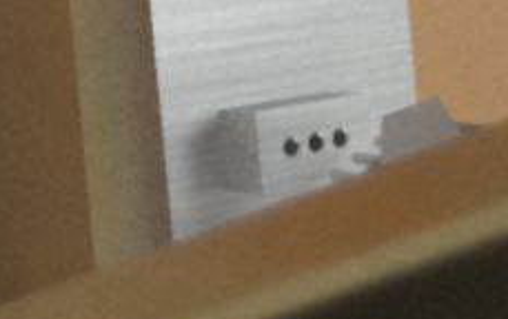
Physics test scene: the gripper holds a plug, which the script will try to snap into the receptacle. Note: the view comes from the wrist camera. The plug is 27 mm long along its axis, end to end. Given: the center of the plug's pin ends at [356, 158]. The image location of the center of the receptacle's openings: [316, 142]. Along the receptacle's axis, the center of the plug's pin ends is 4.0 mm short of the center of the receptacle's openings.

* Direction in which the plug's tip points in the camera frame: [-0.58, 0.02, 0.81]
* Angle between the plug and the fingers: 39°
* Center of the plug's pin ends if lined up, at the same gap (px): [340, 144]
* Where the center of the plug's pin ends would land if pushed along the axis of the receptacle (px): [332, 156]

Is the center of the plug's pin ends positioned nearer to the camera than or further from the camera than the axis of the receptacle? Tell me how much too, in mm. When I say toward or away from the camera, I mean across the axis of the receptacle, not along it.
2 mm further

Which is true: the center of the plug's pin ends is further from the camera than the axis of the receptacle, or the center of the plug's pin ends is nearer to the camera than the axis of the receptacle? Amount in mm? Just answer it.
2 mm further

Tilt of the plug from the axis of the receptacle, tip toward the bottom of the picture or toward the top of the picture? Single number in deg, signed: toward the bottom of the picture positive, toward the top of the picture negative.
-2

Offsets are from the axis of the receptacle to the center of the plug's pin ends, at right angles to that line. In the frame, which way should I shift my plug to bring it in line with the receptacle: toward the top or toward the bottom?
top

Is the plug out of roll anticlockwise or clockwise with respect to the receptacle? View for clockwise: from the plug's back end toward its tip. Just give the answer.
Anticlockwise

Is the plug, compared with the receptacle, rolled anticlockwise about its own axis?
Yes
